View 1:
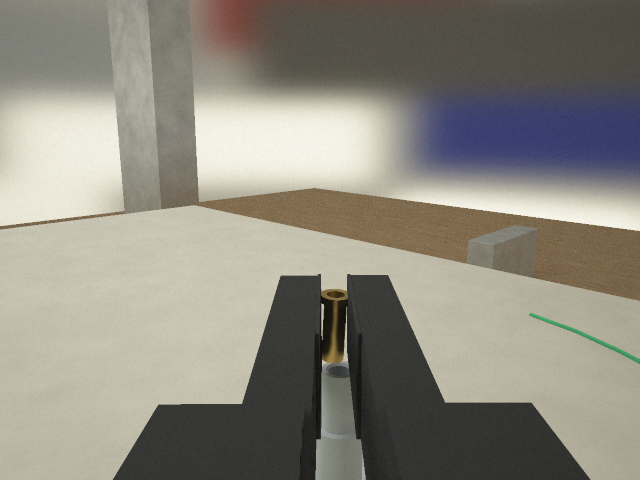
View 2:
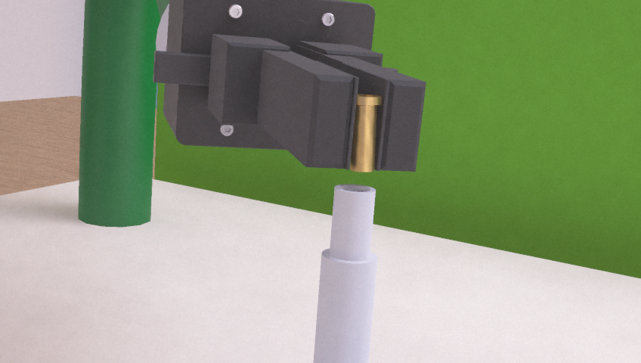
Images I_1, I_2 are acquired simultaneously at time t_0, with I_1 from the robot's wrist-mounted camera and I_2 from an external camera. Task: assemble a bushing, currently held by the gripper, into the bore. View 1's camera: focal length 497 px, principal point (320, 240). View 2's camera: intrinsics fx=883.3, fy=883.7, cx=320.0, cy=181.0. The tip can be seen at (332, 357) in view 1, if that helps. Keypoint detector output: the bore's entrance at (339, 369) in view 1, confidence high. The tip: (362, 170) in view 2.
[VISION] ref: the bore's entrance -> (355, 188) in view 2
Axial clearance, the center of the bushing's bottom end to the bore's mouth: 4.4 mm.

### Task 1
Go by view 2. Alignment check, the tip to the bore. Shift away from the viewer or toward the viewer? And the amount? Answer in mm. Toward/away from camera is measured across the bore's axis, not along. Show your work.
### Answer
View 2: tip at (362, 170), bore at (355, 188)
View 1: tip at (332, 357), bore at (339, 369)
Let g be the gap along the axis, d the offset away from view 2's camera, and s the offset to the right in view 2
s ≈ 1.4 mm
In view 2 it looks 4.8 mm out along the axis: 0.98 g + 0.21 d = 4.8
In view 1 it looks 3.0 mm out along the axis: 0.89 g - 0.45 d + 0.13 s = 3.0
Solving: g = 4.4 mm, d = 2.4 mm
Answer: 2.4 mm toward

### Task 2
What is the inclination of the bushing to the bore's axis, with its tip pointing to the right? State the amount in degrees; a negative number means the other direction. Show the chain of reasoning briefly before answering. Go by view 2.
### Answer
Tip at (362, 170)
10 mm back along its center line: (363, 130)
If it were straight, that would be at (365, 130)
The difference has a component of 1.8 px to the left
At about 3.99 px/mm, that's 1.8 / 3.99 = 0.5 mm
Its top leans asin(0.5 / 10) = 3° that way, so its tip points to the right
Answer: 3

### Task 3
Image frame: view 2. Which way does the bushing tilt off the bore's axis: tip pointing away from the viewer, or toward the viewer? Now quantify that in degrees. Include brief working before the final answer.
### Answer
Tip at (362, 170)
10 mm back along its center line: (363, 130)
If it were straight, that would be at (365, 130)
The difference has a component of 0.1 px away from the viewer
At about 0.56 px/mm, that's 0.1 / 0.56 = 0.2 mm
Its top leans asin(0.2 / 10) = 1° that way, so its tip points toward the viewer
Answer: 1° toward
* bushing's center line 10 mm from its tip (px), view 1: (334, 324)
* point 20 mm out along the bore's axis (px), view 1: (340, 302)
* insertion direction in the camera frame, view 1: [-0.01, 0.97, 0.23]
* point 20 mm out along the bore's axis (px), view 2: (361, 109)
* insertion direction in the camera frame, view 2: [-0.07, 0.98, 0.20]
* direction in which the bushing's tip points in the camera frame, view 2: [-0.03, 0.98, 0.18]
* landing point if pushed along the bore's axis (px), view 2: (360, 186)
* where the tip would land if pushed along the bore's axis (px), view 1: (332, 372)

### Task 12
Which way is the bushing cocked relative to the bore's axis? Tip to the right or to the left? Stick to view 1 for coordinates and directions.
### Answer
left

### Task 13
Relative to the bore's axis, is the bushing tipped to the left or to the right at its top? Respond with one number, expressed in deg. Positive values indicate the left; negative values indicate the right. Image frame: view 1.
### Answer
-2
